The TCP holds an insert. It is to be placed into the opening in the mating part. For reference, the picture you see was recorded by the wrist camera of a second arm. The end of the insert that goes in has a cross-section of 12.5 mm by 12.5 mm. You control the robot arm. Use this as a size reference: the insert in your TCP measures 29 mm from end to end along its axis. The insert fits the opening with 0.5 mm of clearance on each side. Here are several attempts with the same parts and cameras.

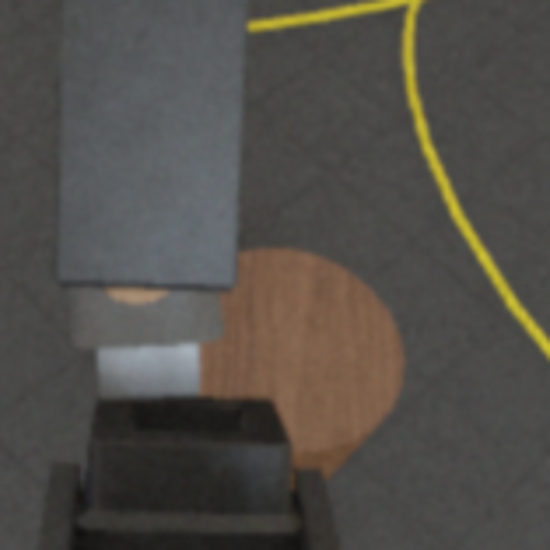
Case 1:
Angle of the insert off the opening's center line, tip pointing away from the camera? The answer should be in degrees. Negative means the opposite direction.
+1
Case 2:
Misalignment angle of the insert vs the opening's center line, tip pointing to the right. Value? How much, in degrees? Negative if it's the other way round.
+4
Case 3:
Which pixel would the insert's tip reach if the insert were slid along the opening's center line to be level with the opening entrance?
[151, 407]

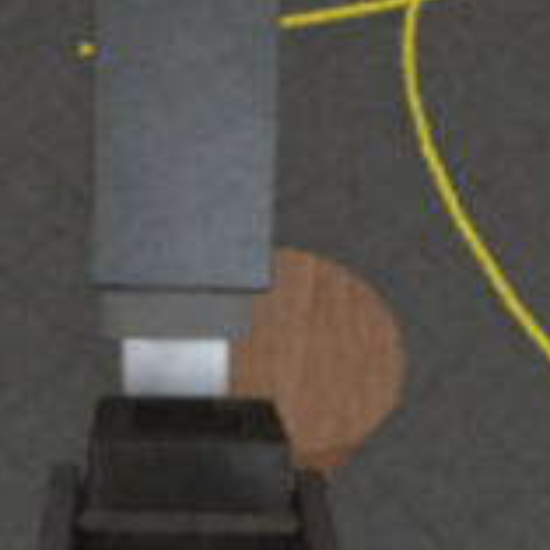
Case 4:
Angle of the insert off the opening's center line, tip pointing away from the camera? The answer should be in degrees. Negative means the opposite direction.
-4
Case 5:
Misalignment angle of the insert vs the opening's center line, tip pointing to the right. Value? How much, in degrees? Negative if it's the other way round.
0
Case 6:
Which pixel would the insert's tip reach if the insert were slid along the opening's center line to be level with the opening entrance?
[173, 411]

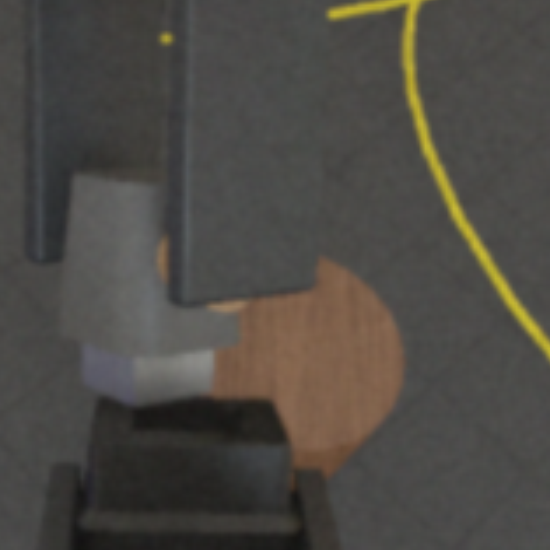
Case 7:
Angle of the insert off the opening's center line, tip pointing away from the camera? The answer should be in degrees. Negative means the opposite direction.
+3
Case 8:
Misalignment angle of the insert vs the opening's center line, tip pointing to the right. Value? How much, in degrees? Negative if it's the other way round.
0
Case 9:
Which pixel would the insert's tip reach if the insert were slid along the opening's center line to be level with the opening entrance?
[146, 402]
